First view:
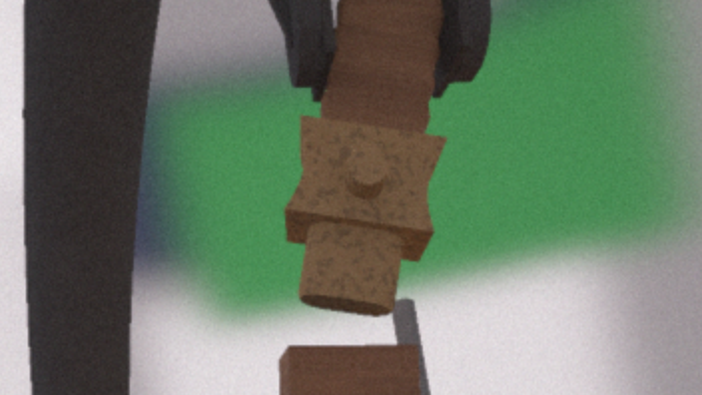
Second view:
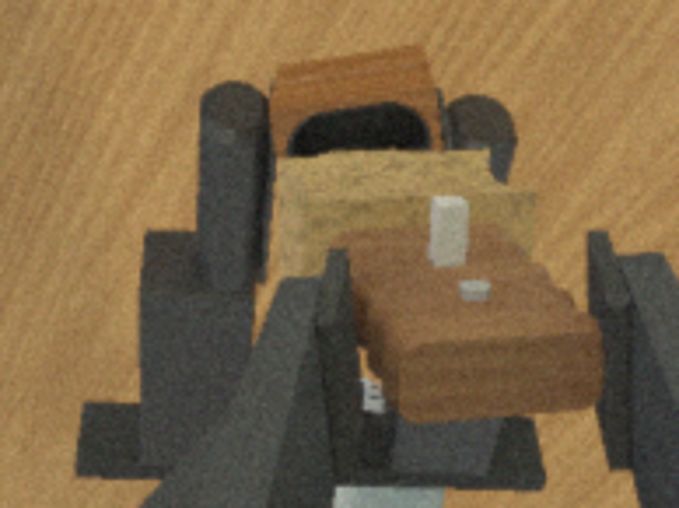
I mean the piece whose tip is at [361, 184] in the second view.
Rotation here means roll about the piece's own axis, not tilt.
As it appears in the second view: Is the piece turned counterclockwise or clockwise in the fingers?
Clockwise
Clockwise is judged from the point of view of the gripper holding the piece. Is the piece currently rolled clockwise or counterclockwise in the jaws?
Clockwise
